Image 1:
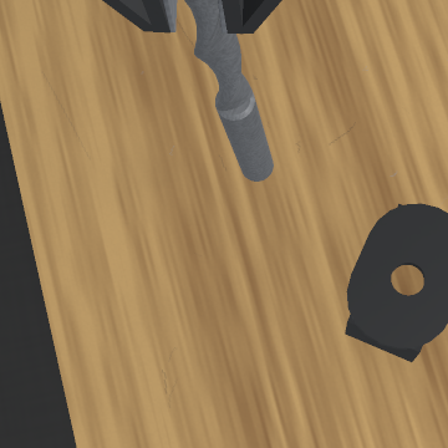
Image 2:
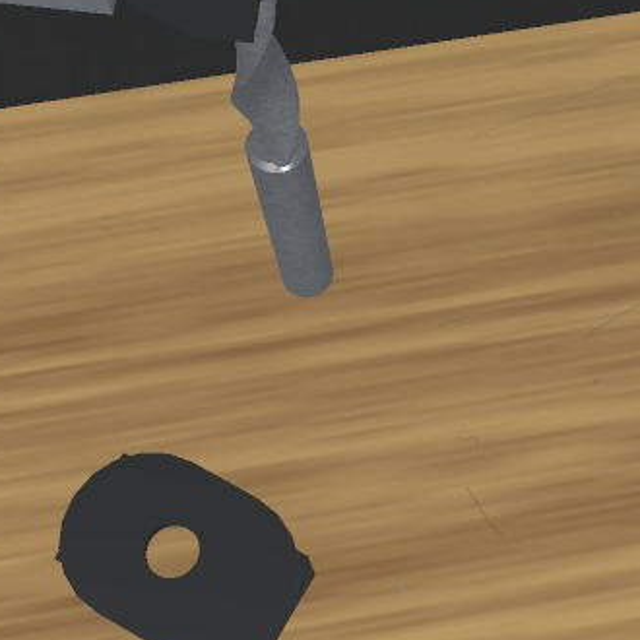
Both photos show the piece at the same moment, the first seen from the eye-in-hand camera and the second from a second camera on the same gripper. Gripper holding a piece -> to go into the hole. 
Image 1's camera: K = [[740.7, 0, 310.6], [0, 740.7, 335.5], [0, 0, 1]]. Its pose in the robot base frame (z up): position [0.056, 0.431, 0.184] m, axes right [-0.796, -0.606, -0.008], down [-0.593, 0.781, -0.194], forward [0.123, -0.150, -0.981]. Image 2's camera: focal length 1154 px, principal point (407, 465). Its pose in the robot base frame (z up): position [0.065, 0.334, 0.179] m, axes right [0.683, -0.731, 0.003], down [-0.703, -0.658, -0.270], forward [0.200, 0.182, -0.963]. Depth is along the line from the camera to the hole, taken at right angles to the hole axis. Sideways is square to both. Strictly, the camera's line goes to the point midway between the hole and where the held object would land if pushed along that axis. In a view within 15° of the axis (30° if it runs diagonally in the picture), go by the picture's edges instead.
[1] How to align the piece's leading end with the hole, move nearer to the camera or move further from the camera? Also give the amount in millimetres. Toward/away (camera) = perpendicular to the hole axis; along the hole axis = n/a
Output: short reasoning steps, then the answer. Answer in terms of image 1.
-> Image 1: leading end at (257, 167), hole at (408, 278)
Image 2: leading end at (308, 276), hole at (171, 550)
Let g be the gap along the axis, d the offset away from image 1's camera, and s the offset to the right in image 1
s ≈ -34.9 mm
In image 1 it looks 8.7 mm out along the axis: 0.29 g + 0.9 d + 0.33 s = 8.7
In image 2 it looks 13.9 mm out along the axis: 0.28 g - 0.79 d - 0.54 s = 13.9
Solving: g = 23.9 mm, d = 14.7 mm
=> Nearer, 14.7 mm
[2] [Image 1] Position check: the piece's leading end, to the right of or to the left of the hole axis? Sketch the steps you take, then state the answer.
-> Leading end at (257, 167), hole at (408, 278)
Gap along the axis ≈ 23.7 mm
Pushed straight in, it lands at (265, 208)
Its miss has a component of 147.8 px to the left
Scale that way ≈ 4.24 px/mm
Offset = 147.8 / 4.24 = 34.9 mm
=> Left
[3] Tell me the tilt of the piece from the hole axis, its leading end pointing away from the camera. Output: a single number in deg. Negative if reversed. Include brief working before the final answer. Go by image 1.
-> Leading end at (257, 167)
50 mm back along its center line: (211, 33)
If it were straight, that would be at (229, 18)
The difference has a component of 15.1 px nearer to the camera
At about 6.43 px/mm, that's 15.1 / 6.43 = 2.3 mm
Its rear end leans asin(2.3 / 50) = 3° that way, so its leading end points further from the camera
=> 3
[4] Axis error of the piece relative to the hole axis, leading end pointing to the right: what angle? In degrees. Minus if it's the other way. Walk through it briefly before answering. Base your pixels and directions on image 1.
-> Leading end at (257, 167)
50 mm back along its center line: (211, 33)
If it were straight, that would be at (229, 18)
The difference has a component of 16.8 px to the left
At about 7.09 px/mm, that's 16.8 / 7.09 = 2.4 mm
Its rear end leans asin(2.4 / 50) = 3° that way, so its leading end points to the right
=> 3
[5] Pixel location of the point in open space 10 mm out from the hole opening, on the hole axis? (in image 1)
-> (413, 266)
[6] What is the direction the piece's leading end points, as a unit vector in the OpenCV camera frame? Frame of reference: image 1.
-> [0.06, 0.15, 0.99]
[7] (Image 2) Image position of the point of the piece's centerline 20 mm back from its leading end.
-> (287, 193)
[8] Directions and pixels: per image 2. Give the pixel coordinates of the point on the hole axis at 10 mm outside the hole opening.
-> (157, 535)
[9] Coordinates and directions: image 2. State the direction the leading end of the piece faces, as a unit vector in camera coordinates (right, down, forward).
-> [0.03, 0.32, 0.95]
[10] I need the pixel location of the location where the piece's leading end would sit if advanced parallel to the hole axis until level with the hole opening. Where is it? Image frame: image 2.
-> (320, 344)
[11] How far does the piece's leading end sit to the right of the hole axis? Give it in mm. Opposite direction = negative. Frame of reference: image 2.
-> 32.1
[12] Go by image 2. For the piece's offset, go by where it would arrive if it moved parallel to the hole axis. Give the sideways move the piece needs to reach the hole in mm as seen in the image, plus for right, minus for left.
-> -32.1 mm
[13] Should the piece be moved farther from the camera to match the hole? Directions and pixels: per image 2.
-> No
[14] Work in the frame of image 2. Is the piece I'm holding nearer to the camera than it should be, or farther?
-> It's farther than it should be.
